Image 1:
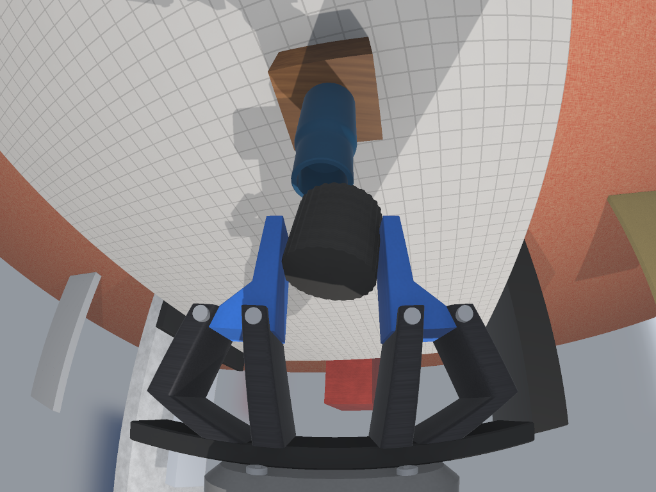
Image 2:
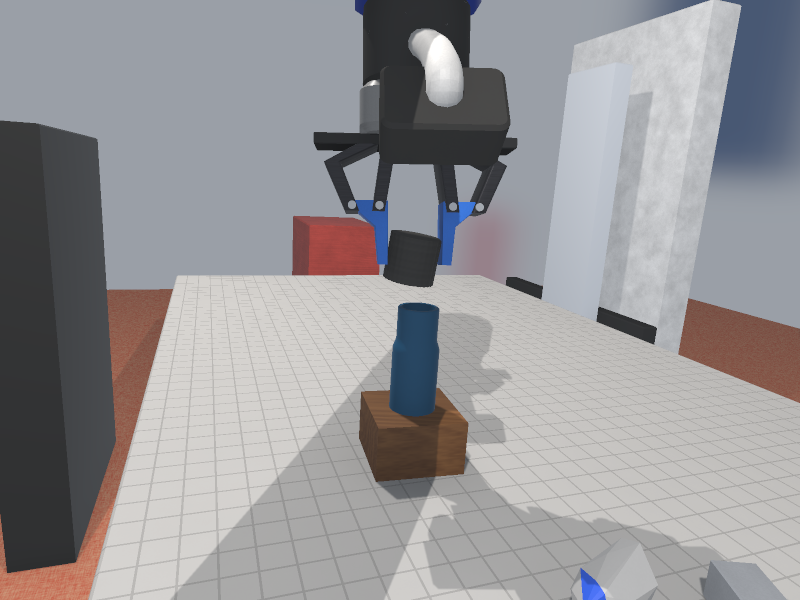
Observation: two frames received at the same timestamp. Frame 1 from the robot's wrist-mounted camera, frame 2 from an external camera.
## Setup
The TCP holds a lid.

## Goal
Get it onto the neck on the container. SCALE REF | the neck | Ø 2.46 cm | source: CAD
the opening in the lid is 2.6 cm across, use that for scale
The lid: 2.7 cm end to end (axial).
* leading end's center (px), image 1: [340, 214]
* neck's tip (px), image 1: [322, 183]
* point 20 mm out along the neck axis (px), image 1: [318, 221]
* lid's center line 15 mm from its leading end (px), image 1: [333, 247]
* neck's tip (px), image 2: [418, 306]
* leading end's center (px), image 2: [407, 280]
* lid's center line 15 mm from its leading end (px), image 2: [412, 255]
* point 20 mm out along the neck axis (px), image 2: [421, 273]
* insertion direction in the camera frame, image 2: [-0.06, 0.97, 0.22]
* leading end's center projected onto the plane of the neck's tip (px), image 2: [406, 306]
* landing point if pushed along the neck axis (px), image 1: [341, 184]

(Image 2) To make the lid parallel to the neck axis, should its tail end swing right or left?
left

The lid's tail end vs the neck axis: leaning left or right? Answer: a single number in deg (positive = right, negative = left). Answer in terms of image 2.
7
